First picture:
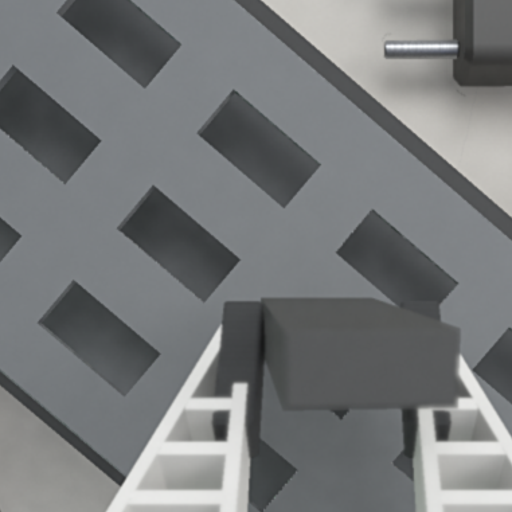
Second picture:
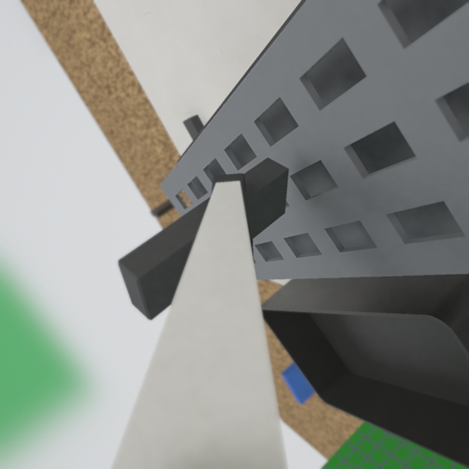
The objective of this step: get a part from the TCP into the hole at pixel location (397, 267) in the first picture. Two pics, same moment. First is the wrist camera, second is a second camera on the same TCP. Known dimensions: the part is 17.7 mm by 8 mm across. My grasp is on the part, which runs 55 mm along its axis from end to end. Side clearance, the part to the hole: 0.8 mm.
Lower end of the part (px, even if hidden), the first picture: (316, 322)
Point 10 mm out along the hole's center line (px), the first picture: (401, 262)
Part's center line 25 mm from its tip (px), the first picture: (335, 338)
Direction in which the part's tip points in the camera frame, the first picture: [-0.12, -0.14, 0.98]
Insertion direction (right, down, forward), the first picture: [0.00, -0.04, 1.00]
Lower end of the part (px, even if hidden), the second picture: (277, 185)
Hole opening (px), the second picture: (274, 123)
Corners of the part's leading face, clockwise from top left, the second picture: (270, 158), (288, 168), (285, 210), (268, 200)
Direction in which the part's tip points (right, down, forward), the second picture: [0.69, -0.54, 0.48]
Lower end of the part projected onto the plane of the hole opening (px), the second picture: (297, 171)
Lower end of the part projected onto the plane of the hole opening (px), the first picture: (316, 323)
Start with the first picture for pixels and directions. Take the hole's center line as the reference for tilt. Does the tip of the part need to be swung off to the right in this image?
Yes.
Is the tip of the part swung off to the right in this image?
No.
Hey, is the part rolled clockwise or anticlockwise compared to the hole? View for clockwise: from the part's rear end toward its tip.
Anticlockwise
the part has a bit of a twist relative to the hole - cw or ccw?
ccw
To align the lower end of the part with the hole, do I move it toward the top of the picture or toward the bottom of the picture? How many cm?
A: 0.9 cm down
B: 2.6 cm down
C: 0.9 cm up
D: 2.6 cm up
C
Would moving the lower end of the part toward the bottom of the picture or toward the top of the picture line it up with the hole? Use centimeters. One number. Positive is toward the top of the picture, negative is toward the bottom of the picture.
0.9
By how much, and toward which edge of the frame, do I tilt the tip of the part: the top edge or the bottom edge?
6° toward the bottom edge
